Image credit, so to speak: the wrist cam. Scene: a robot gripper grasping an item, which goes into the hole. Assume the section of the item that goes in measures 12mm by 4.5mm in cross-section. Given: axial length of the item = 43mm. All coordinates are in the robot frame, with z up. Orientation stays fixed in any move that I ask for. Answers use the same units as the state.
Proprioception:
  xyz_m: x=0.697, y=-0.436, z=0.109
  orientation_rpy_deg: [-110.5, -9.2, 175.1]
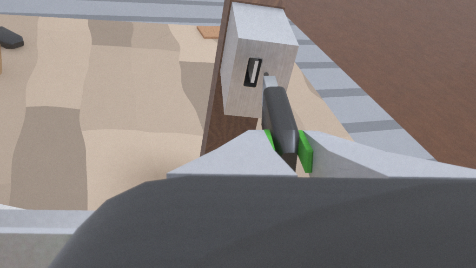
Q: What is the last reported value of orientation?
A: [-110.5, -9.2, 175.1]
